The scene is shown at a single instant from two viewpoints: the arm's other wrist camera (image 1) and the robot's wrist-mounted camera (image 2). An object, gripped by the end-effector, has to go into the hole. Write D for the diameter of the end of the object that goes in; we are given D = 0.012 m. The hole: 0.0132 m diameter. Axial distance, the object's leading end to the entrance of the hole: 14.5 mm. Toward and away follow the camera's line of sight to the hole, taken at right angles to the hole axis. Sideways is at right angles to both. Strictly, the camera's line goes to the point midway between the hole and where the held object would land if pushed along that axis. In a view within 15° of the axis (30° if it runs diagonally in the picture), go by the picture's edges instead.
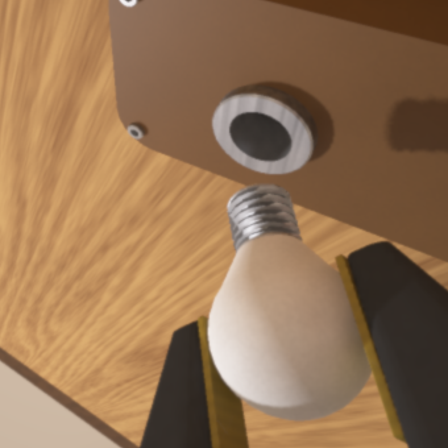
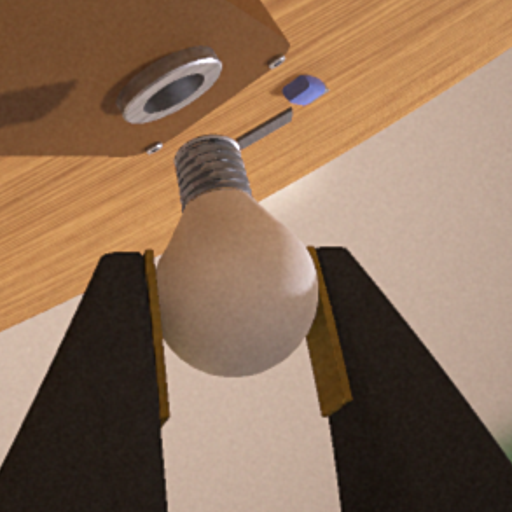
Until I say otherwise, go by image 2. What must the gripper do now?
Swing the object's rear end 13 degrees right and 28 degrees away from the camera, pivoting on its leading end. Shift the object 5.7 mm away from the camera. Then guide it straight in.

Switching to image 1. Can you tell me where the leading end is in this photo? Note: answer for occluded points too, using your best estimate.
[258, 202]

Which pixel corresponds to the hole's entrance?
[259, 137]

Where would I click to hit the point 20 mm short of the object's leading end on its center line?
[279, 295]

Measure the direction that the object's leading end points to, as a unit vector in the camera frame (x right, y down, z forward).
[-0.01, -0.74, 0.67]

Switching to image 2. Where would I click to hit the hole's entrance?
[174, 94]

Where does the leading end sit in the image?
[206, 155]

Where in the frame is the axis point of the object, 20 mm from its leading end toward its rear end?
[227, 254]

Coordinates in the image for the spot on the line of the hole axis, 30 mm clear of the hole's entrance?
[251, 235]

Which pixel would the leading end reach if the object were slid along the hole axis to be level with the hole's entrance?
[168, 86]

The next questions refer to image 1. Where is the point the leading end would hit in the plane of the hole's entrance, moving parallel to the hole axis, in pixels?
[284, 151]
